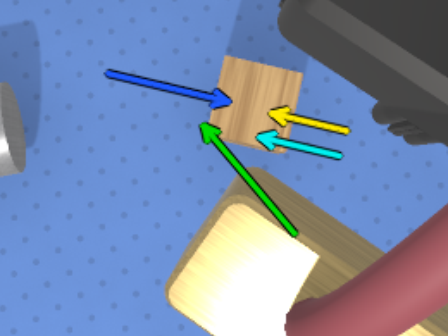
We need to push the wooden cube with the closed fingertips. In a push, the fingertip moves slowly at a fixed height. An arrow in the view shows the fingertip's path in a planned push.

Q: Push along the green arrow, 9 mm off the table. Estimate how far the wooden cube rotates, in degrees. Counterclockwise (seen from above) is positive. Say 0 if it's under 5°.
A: -22
